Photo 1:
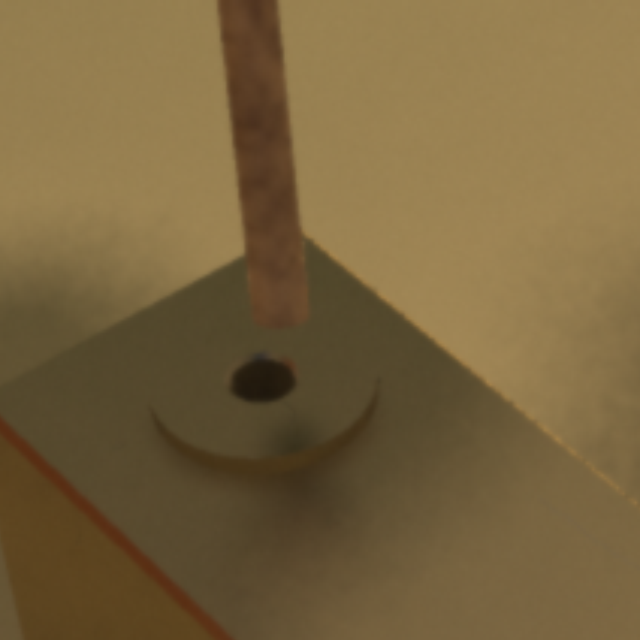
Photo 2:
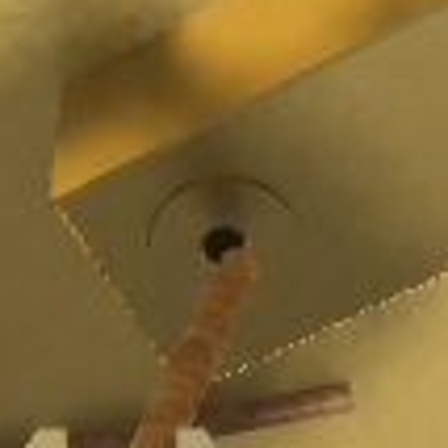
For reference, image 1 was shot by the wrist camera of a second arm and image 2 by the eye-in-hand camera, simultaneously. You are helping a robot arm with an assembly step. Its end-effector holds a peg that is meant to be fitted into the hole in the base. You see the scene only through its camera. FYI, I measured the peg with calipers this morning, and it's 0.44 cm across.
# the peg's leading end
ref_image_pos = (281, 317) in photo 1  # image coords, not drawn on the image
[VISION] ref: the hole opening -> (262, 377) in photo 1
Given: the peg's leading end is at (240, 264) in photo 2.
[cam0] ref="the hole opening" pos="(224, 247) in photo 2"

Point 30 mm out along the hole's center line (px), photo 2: (243, 405)
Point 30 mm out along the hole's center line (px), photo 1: (225, 41)
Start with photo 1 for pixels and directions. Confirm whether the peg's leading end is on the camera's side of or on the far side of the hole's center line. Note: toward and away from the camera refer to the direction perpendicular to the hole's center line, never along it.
Camera's side
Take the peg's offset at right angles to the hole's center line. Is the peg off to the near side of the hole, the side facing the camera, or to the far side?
near
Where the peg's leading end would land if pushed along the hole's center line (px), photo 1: (288, 386)
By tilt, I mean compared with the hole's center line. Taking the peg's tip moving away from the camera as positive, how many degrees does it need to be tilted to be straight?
18°
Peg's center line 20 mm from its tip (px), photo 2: (194, 363)
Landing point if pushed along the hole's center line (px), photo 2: (236, 234)
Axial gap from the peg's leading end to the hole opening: 6.8 mm
